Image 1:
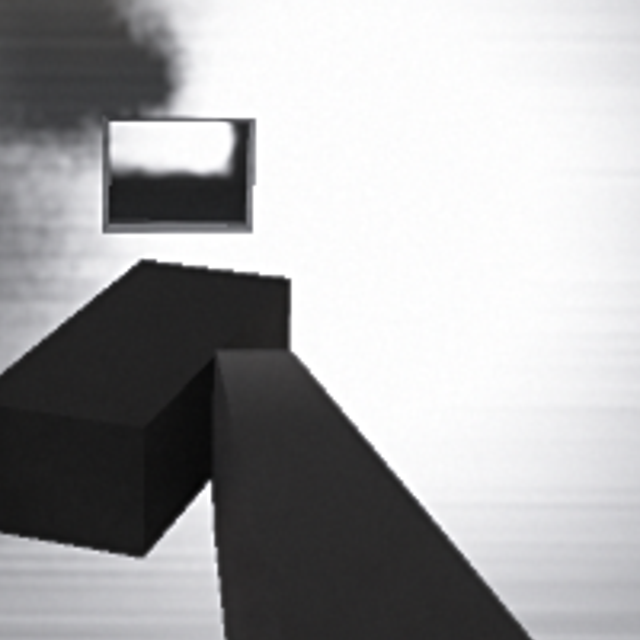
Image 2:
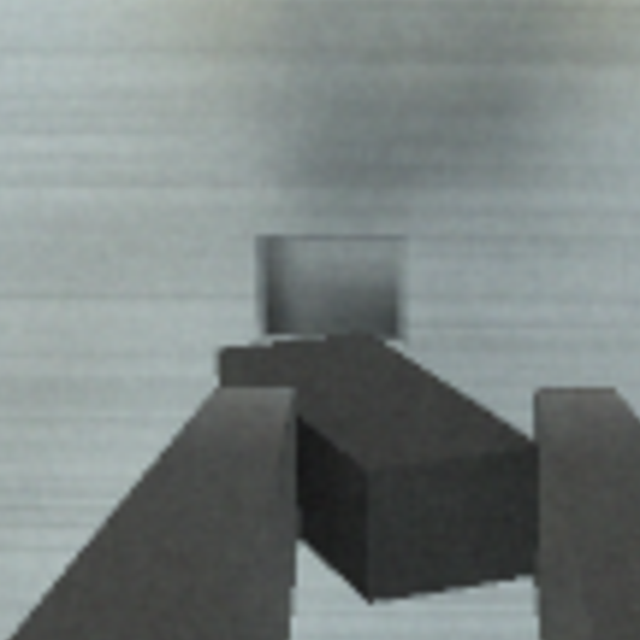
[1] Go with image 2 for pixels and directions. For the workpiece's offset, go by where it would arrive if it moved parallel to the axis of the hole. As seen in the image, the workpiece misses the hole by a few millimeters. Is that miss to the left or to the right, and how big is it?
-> To the left, 2 mm
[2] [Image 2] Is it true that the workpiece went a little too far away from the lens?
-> No
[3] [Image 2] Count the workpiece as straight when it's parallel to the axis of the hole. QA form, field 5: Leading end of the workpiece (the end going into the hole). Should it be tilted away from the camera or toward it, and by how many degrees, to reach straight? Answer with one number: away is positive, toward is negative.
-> -6°
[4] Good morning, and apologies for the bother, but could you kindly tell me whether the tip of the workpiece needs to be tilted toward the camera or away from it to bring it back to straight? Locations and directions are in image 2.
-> Toward
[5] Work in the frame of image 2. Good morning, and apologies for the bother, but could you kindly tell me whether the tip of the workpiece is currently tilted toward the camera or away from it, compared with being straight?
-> Away
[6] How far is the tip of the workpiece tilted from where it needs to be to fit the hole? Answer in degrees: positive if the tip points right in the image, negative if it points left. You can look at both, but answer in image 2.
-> -22°
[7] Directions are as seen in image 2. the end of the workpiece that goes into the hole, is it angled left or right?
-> left
